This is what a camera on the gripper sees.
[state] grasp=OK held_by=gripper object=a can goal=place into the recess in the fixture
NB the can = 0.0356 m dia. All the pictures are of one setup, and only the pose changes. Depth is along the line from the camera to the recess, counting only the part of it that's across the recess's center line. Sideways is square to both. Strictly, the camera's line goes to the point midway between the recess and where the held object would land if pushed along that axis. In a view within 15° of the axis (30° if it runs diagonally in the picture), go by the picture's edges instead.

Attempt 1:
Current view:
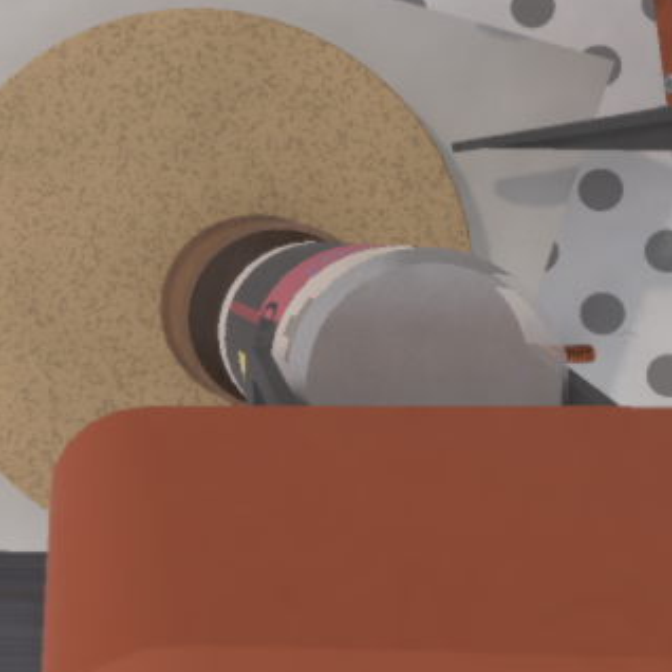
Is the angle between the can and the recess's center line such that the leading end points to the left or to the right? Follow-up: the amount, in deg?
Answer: 0°

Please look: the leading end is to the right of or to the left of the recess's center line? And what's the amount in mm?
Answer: 0.0 mm

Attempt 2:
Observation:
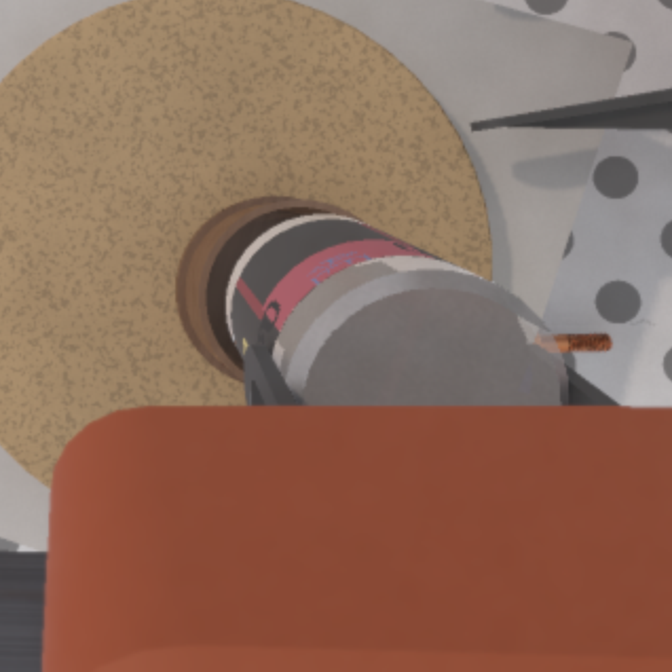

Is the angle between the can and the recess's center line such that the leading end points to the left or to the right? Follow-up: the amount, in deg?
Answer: right, 2°

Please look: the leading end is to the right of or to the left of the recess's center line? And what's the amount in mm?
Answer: left, 2.2 mm

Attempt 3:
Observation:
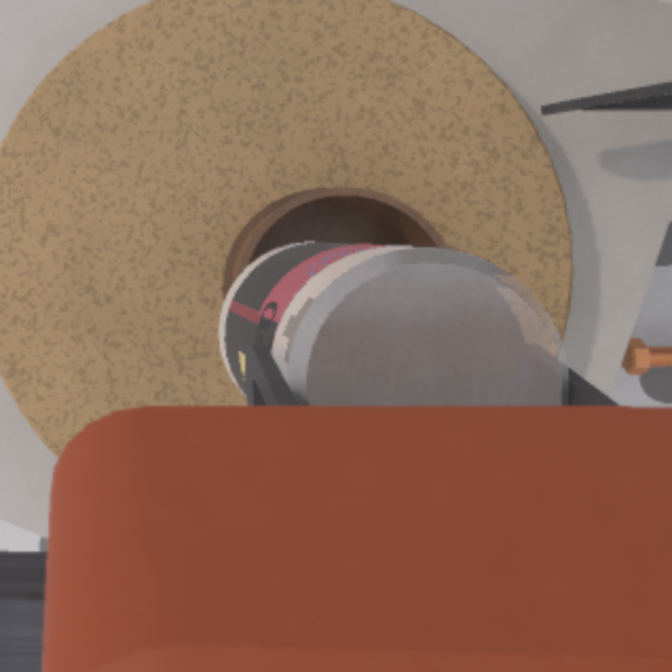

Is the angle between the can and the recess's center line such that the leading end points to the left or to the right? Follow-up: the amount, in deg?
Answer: left, 7°

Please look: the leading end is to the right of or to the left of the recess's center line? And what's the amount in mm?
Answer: left, 9.1 mm

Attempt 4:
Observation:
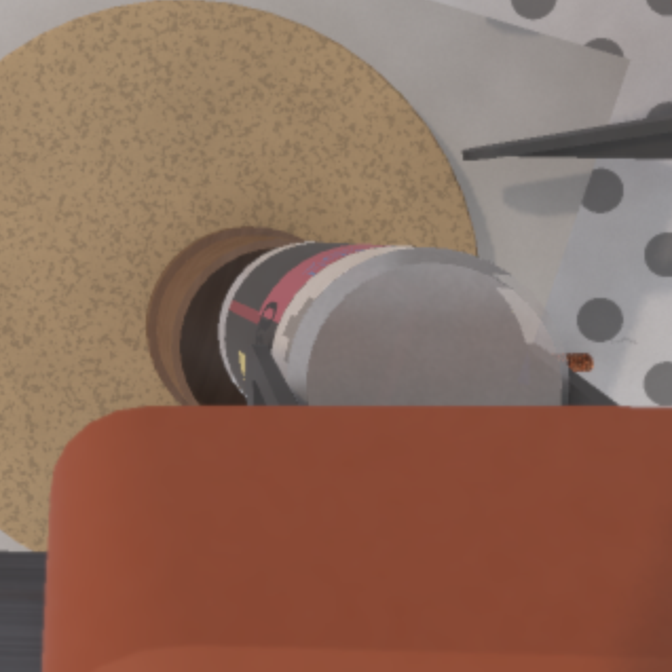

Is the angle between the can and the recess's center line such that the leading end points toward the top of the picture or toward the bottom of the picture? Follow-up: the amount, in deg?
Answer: 0°

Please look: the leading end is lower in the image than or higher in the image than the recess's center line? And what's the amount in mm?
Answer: higher, 5.3 mm

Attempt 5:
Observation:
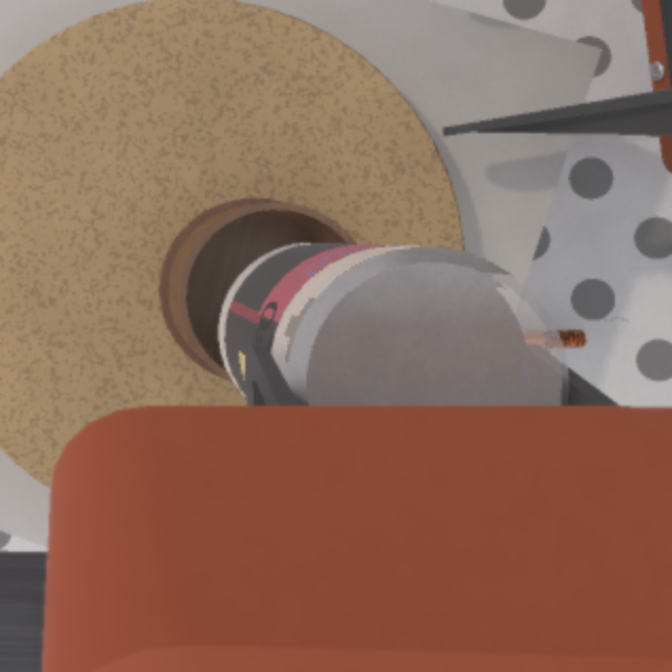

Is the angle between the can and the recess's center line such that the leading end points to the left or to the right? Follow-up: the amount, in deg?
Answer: 0°

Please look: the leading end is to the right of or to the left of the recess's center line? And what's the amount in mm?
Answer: left, 0.3 mm

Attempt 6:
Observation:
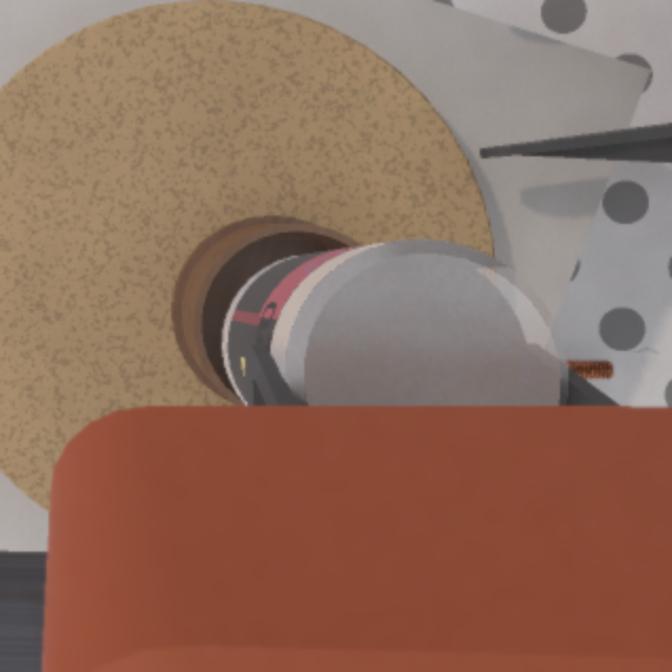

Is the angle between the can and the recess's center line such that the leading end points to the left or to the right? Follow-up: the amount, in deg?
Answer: right, 1°

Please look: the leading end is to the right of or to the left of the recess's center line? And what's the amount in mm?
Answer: left, 1.3 mm

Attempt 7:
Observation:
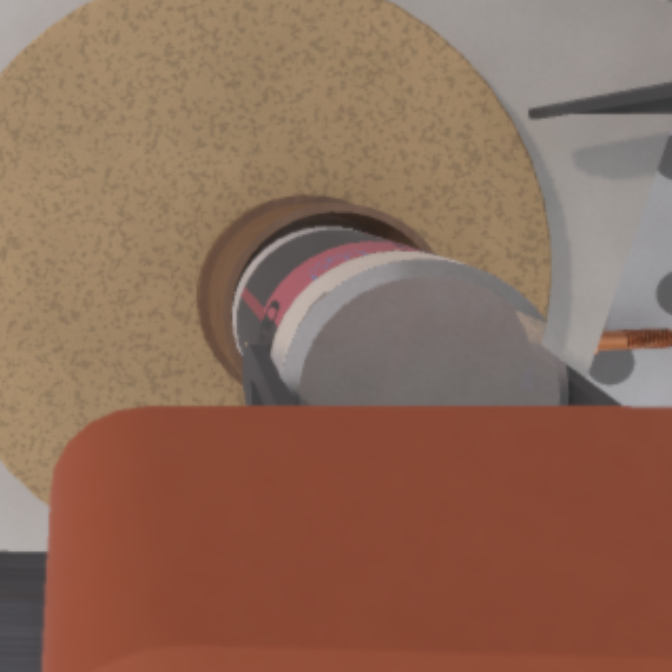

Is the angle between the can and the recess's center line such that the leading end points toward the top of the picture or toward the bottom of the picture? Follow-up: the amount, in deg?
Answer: up, 4°

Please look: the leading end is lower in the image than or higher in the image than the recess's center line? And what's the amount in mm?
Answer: lower, 1.3 mm

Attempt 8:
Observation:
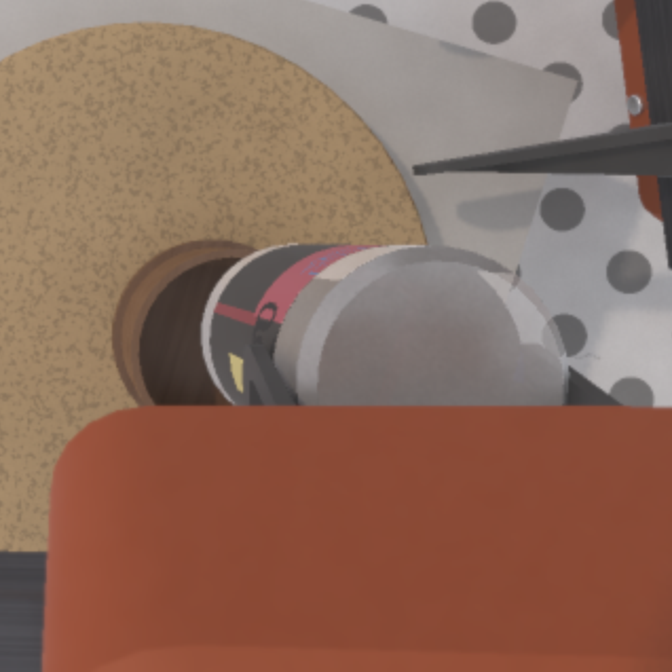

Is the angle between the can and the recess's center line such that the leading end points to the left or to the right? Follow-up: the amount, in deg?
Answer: left, 3°

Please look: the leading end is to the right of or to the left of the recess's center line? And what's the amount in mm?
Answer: right, 7.7 mm
